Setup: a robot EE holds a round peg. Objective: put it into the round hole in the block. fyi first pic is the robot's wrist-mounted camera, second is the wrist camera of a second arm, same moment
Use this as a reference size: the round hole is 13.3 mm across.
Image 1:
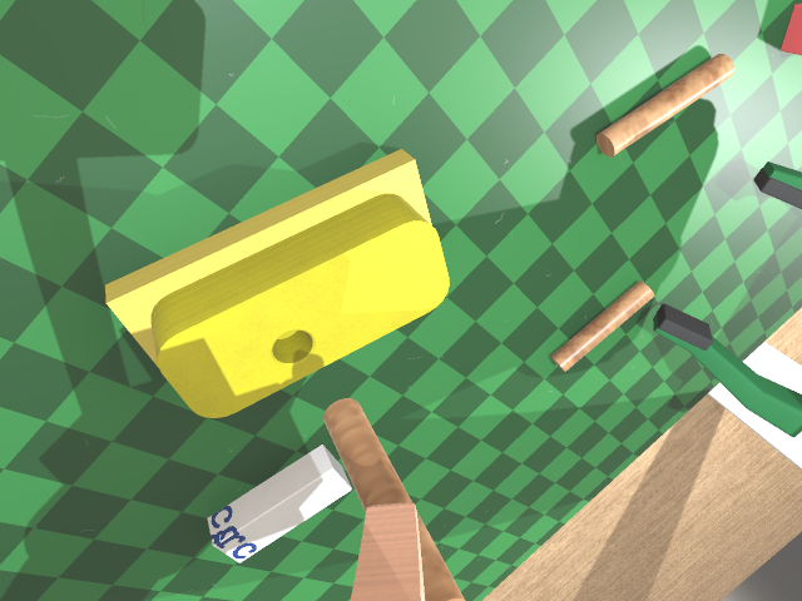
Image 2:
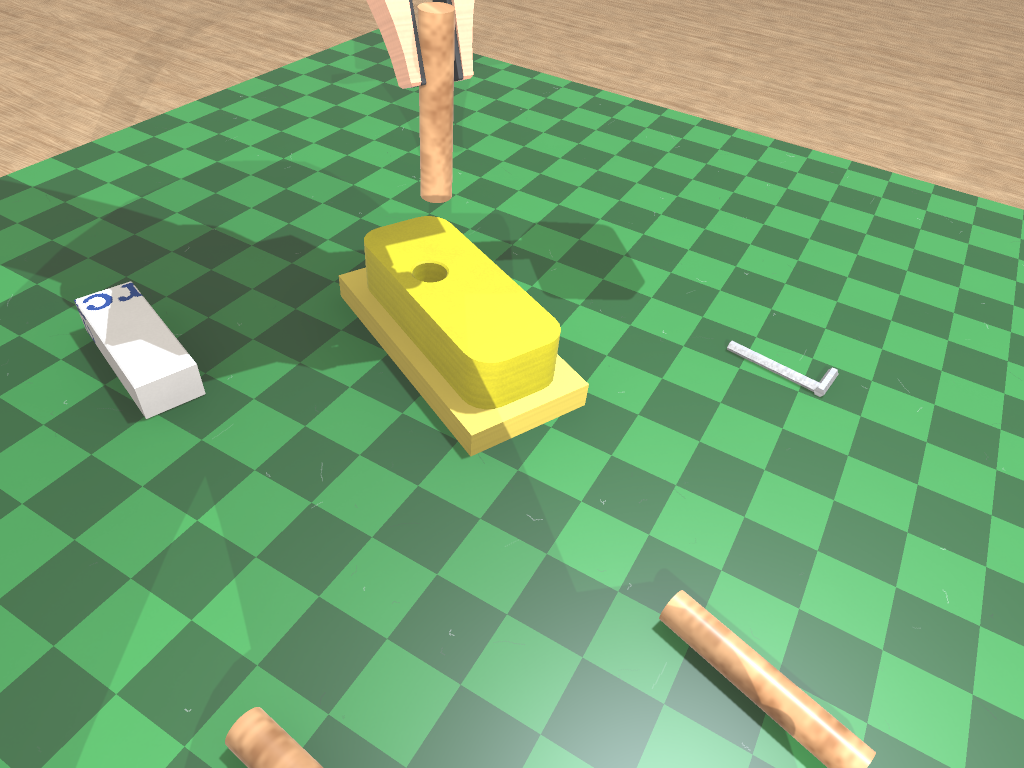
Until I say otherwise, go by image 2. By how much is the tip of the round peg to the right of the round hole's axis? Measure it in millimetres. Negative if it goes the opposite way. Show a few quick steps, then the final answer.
Tip at (436, 195), round hole at (429, 271)
Gap along the axis ≈ 34.2 mm
Pushed straight in, it lands at (436, 277)
Its miss has a component of 6.3 px right
Scale that way ≈ 2.65 px/mm
Offset = 6.3 / 2.65 = 2.4 mm
Answer: 2.4

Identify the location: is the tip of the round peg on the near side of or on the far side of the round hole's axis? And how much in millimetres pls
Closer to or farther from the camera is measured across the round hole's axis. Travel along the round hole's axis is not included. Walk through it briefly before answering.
Image 2: tip at (436, 195), round hole at (429, 271)
Image 1: tip at (342, 413), round hole at (293, 348)
Let g be the gap along the axis, d the offset away from image 2's camera, and s the offset to the right in image 2
s ≈ 2.4 mm
In image 2 it looks 26.0 mm out along the axis: 0.82 g + 0.57 d = 26.0
In image 1 it looks 4.6 mm across the axis (right is positive): -0.9 d + 0.45 s = 4.6
Solving: g = 34.4 mm, d = -3.9 mm
Answer: near side, 3.9 mm

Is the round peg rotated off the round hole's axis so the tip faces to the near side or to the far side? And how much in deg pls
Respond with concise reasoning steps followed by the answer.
Tip at (436, 195)
50 mm back along its center line: (436, 43)
If it were straight, that would be at (436, 43)
The difference has a component of 0.0 px to the far side
At about 1.16 px/mm, that's 0.0 / 1.16 = 0.0 mm
Its rear end leans asin(0.0 / 50) = 0° that way
Answer: 0 degrees
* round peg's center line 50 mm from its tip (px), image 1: (420, 571)
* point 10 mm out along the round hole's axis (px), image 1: (302, 367)
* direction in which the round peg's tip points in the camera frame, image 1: [-0.41, -0.53, 0.74]
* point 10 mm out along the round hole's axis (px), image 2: (429, 248)
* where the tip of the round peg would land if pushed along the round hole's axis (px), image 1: (306, 341)

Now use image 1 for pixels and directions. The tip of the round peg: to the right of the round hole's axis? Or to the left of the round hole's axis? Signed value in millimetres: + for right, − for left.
4.6

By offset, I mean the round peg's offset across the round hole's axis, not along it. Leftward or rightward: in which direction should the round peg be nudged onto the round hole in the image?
Leftward
